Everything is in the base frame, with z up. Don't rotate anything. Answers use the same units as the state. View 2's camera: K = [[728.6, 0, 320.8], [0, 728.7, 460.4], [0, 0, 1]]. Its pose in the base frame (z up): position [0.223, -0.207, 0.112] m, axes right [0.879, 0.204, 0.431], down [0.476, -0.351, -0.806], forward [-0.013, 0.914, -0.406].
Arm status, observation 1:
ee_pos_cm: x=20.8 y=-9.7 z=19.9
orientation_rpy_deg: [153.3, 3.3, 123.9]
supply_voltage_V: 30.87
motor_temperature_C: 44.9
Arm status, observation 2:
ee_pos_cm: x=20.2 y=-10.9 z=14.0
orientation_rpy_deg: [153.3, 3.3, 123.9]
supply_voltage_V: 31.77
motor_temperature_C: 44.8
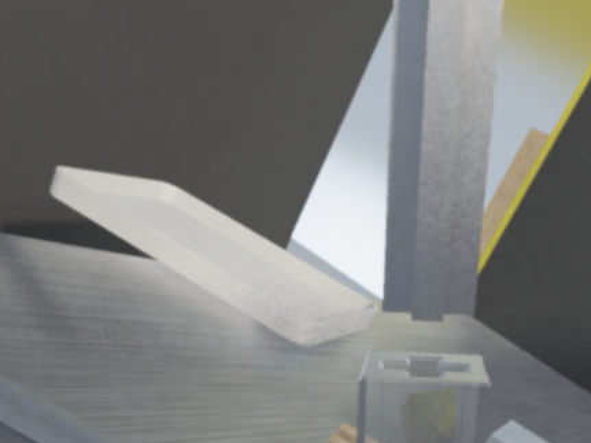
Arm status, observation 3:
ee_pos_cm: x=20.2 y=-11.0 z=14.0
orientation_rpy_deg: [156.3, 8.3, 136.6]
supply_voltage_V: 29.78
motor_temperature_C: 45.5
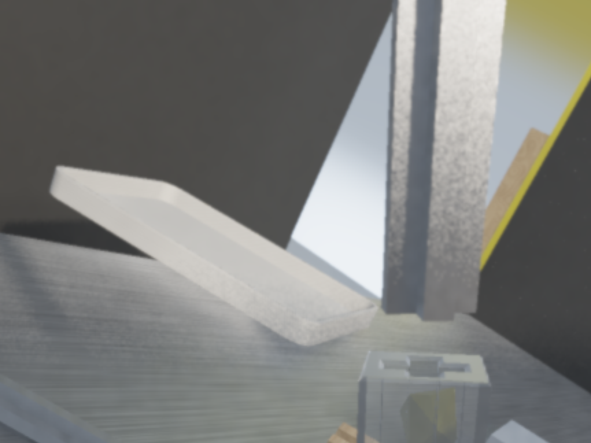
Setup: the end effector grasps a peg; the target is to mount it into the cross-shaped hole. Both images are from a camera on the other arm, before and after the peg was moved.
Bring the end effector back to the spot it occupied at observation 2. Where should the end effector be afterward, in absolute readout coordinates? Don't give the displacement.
x=20.2 y=-10.9 z=14.0
